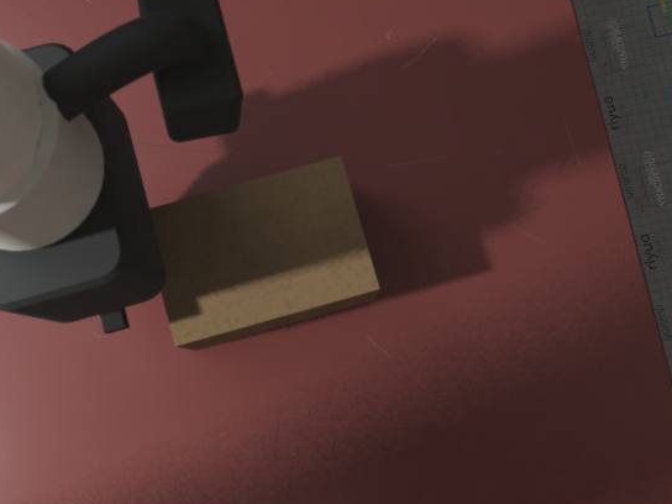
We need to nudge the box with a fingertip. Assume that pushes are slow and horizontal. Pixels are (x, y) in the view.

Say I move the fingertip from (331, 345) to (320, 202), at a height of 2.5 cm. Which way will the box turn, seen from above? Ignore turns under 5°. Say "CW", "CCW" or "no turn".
CCW
